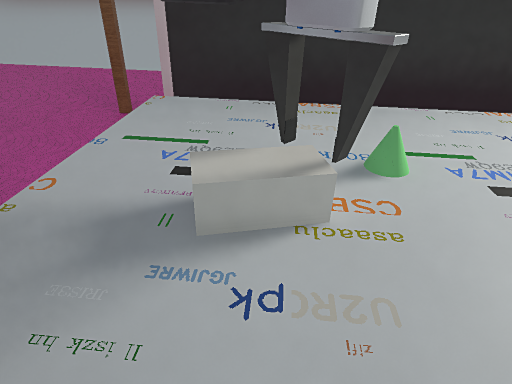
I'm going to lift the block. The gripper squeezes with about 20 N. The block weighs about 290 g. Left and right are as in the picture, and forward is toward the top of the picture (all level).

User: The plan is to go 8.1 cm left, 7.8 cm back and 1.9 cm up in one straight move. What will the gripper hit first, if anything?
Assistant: Nothing
